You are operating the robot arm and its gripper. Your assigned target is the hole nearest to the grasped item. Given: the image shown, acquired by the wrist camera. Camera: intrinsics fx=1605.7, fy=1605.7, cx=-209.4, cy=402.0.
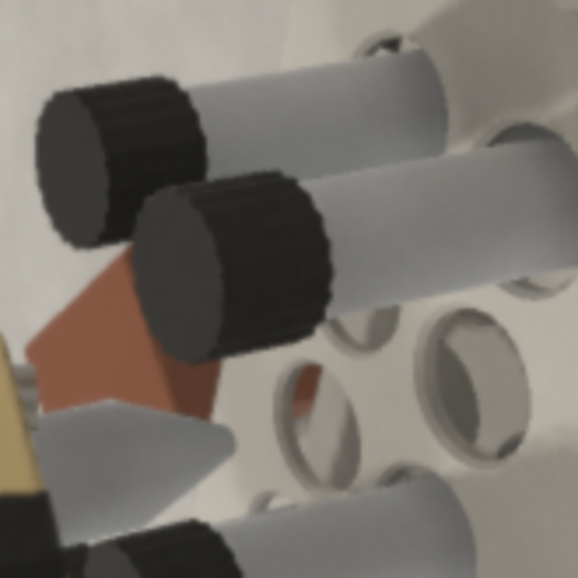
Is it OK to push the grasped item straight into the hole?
Yes. It's lined up and straight, so slide it straight in.
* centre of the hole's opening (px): [469, 385]
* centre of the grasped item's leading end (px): [227, 441]
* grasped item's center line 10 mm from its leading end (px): [135, 461]
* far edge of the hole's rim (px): [421, 396]
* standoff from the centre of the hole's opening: 28 mm
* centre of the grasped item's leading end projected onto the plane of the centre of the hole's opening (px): [468, 386]
